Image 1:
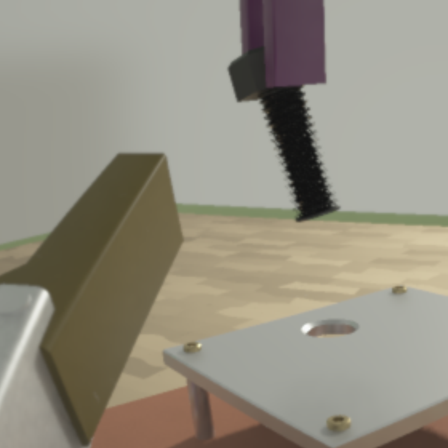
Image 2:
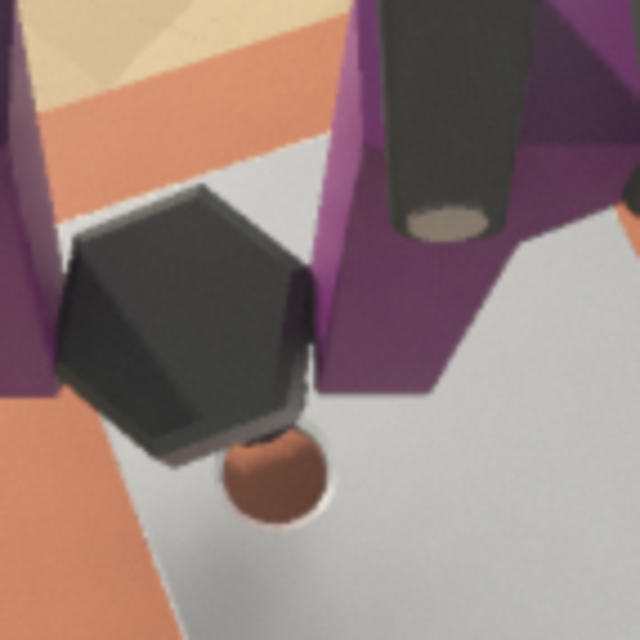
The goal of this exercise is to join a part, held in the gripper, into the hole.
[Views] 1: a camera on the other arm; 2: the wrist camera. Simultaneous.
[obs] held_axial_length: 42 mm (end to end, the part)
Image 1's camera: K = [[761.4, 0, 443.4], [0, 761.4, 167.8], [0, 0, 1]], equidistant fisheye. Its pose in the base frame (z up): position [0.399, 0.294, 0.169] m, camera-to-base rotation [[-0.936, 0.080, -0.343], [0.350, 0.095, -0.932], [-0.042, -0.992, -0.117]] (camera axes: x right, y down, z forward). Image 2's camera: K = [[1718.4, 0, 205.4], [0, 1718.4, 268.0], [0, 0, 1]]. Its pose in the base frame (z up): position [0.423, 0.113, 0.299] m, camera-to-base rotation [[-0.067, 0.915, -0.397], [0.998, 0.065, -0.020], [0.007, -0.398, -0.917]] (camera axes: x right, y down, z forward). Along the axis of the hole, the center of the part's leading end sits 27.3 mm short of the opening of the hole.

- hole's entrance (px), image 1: (330, 328)
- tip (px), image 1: (318, 215)
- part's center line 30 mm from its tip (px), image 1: (281, 96)
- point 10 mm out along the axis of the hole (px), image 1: (327, 288)
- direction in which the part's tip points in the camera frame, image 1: [0.29, 0.95, 0.04]
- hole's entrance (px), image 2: (275, 469)
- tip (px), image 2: (250, 388)
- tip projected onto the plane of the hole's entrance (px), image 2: (243, 468)
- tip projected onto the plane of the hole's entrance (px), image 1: (326, 323)
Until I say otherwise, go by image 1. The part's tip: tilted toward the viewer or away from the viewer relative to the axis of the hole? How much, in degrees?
toward, 6.6°
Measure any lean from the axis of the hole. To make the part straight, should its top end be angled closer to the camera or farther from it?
It should be angled closer to the camera.
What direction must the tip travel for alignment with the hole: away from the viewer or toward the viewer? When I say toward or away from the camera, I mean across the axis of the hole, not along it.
toward
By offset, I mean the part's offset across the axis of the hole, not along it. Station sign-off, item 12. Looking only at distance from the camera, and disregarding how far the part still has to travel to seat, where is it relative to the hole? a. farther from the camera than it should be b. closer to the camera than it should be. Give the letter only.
a
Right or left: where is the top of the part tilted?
left
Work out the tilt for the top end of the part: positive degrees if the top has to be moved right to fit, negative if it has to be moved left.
+13.8°
